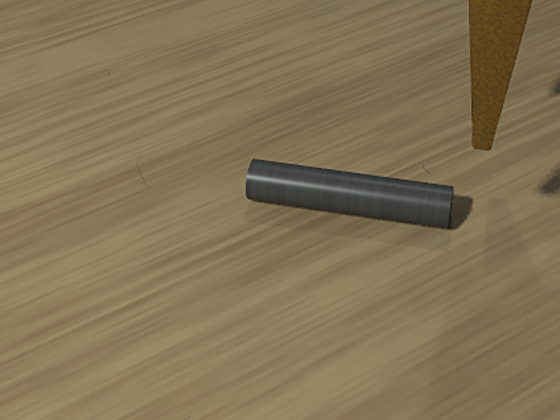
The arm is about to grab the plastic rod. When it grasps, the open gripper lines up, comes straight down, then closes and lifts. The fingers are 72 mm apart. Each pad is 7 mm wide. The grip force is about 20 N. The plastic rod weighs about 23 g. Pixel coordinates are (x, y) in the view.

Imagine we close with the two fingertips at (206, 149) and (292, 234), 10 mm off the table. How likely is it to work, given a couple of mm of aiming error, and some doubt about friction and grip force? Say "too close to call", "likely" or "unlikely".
unlikely
